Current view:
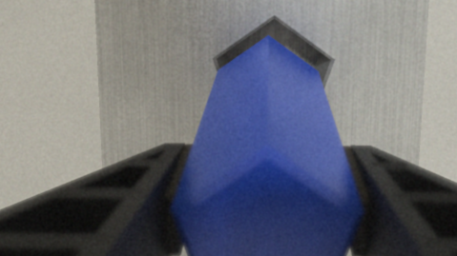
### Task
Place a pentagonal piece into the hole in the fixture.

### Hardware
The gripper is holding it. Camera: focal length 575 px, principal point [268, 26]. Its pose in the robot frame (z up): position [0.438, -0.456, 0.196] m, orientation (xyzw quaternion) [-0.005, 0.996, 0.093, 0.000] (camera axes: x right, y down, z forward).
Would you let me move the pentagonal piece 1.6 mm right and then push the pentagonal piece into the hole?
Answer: Yes. It's already straight, so go ahead.
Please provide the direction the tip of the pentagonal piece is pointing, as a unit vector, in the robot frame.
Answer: [0.00, 0.00, -1.00]
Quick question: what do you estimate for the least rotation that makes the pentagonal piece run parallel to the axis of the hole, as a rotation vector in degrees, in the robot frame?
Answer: [0, 0, 0]
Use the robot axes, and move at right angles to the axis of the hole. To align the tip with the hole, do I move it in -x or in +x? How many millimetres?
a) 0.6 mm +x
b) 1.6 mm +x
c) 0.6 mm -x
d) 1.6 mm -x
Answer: d
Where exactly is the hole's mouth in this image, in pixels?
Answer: [273, 78]
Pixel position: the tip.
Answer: [267, 85]
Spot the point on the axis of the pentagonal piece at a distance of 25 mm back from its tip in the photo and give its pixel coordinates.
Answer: [267, 114]
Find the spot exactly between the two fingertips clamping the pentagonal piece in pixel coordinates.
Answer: [267, 169]
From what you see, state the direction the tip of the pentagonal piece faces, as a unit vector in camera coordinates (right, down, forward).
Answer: [0.00, -0.18, 0.98]
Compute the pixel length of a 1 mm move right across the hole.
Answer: 3.5
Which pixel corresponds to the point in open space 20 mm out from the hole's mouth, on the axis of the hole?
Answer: [274, 99]
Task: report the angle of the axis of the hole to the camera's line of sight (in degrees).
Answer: 15.8
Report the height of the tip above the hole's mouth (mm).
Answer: 3.2
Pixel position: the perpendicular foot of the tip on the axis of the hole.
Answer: [273, 81]
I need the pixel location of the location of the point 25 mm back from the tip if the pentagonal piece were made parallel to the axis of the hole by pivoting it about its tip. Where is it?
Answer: [267, 114]
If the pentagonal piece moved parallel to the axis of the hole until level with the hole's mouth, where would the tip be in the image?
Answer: [267, 82]
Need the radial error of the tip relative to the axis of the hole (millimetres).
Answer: 2.0
